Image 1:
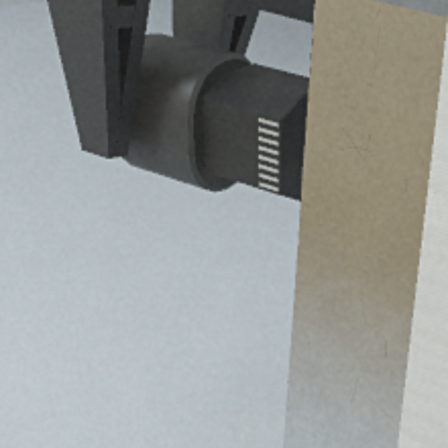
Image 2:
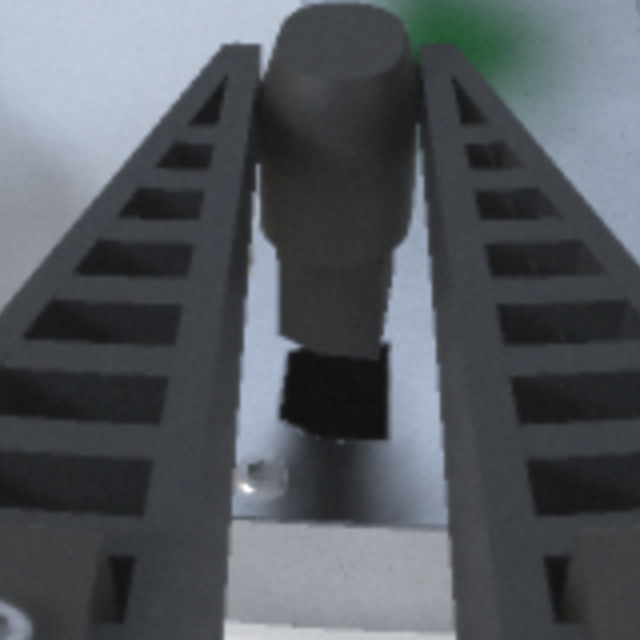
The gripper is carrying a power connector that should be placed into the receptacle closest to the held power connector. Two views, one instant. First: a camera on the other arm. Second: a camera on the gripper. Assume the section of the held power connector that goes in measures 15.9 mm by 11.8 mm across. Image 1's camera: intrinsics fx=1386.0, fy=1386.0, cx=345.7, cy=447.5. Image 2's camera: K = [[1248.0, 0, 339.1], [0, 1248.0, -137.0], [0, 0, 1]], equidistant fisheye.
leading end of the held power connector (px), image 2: [336, 310]
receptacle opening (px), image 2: [335, 387]
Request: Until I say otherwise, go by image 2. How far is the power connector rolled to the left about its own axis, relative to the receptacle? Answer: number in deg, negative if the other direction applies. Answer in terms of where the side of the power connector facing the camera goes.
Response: 4
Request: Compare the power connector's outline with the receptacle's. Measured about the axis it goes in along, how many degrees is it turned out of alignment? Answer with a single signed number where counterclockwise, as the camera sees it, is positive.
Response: -4 degrees
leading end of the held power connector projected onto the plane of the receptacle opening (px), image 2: [335, 362]
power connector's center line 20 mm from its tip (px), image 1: [203, 117]
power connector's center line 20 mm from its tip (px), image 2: [338, 174]
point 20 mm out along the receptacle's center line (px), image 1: [249, 99]
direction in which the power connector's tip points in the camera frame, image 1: [0.80, 0.34, -0.50]
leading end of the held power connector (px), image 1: [306, 147]
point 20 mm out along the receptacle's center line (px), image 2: [337, 262]
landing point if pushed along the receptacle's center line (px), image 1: [355, 162]
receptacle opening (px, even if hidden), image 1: [358, 131]
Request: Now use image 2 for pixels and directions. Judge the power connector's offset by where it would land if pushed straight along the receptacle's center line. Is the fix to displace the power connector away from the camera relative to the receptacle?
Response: No
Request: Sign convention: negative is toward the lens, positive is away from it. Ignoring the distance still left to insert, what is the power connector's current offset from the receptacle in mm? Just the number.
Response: 4.4
